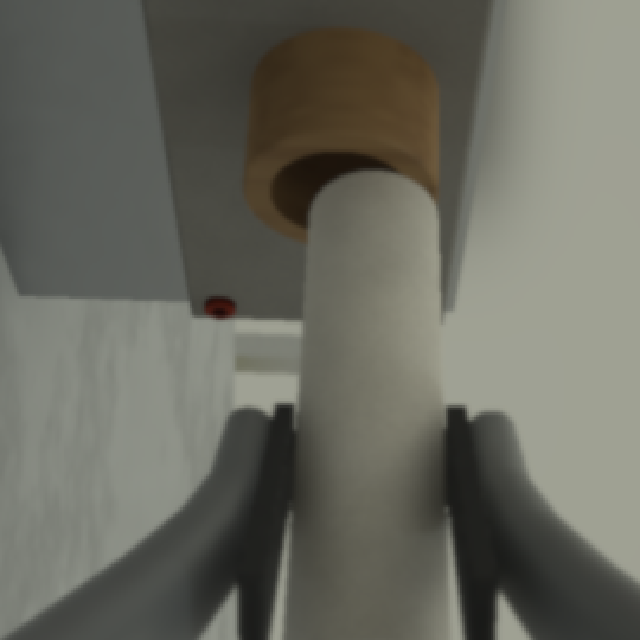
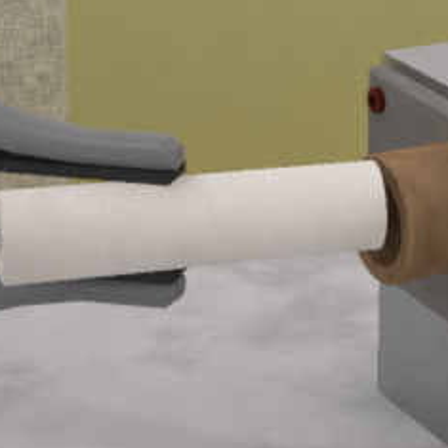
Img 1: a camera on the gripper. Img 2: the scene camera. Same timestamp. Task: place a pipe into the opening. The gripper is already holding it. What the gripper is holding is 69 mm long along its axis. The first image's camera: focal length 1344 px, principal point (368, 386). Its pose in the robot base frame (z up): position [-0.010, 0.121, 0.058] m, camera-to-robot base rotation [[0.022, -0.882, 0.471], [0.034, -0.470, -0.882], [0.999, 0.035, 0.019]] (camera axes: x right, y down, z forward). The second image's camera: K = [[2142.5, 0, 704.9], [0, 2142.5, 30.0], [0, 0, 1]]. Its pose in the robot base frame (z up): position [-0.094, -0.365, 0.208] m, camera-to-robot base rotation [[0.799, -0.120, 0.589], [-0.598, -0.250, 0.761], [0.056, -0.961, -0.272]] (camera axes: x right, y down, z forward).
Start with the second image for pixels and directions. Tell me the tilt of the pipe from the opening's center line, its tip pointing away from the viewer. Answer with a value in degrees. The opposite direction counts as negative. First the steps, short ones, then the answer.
If it were straight, the pipe would be seen about 63° from end-on
It's seen about 76° from end-on
Its tail end leans 76 - 63 = 13° away from the viewer, so its tip points toward the viewer
Final answer: -13
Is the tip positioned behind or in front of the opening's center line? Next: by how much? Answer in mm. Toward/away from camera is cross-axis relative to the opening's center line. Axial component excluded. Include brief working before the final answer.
The second image: tip at (375, 204), opening at (378, 220)
The first image: tip at (373, 221), opening at (340, 195)
Let g be the gap along the axis, d the offset away from the second image's camera, and s the offset downward in the second image
s ≈ -3.1 mm
In the second image it looks 0.0 mm out along the axis: 0.89 g + 0.45 d = 0.0
In the first image it looks 3.1 mm out along the axis: 0.81 g - 0.54 d + 0.24 s = 3.1
Solving: g = 2.0 mm, d = -4.0 mm
Final answer: In front, 4.0 mm
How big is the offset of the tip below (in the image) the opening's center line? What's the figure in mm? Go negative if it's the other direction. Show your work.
Tip at (375, 204), opening at (378, 220)
Gap along the axis ≈ 2.1 mm
Pushed straight in, it lands at (384, 202)
Its miss has a component of 16.1 px toward the top of the picture
Scale that way ≈ 5.22 px/mm
Offset = 16.1 / 5.22 = 3.1 mm
Final answer: -3.1
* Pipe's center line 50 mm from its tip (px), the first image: (368, 533)
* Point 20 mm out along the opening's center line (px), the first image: (335, 327)
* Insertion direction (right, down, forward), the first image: [0.02, -0.88, 0.47]
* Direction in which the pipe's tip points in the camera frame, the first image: [0.01, -0.75, 0.67]
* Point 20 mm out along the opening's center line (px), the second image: (283, 238)
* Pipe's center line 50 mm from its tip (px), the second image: (105, 229)
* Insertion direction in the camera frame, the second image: [0.80, -0.12, 0.59]
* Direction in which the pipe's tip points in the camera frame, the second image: [0.92, -0.06, 0.39]
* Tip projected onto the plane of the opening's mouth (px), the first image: (373, 207)
